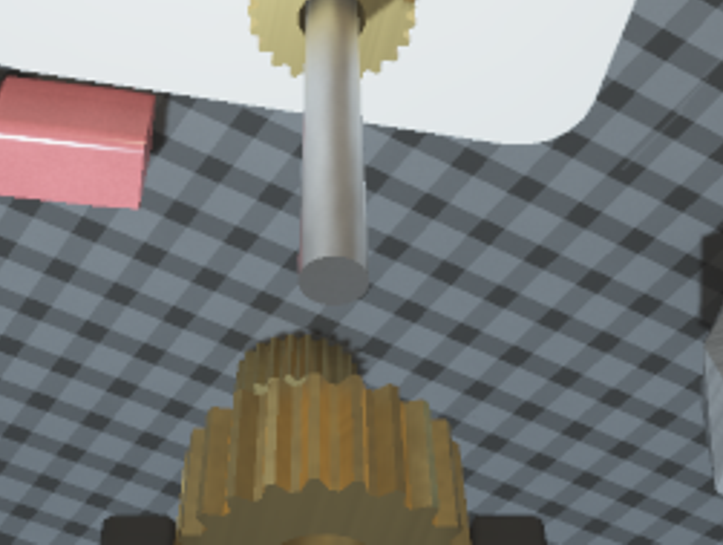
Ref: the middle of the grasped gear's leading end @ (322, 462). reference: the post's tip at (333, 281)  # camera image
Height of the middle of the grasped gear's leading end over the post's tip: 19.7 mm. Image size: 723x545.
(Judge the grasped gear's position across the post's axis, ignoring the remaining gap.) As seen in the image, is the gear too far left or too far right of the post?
Too far left
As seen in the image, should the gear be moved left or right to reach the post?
Right
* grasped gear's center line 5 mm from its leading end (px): (322, 519)
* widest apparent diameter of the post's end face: 71 px
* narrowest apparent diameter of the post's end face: 49 px
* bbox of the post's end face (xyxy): [298, 256, 369, 305]
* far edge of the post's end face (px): (333, 305)
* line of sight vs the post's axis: 49.5°
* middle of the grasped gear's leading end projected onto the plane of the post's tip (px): (323, 281)
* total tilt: 0.3°
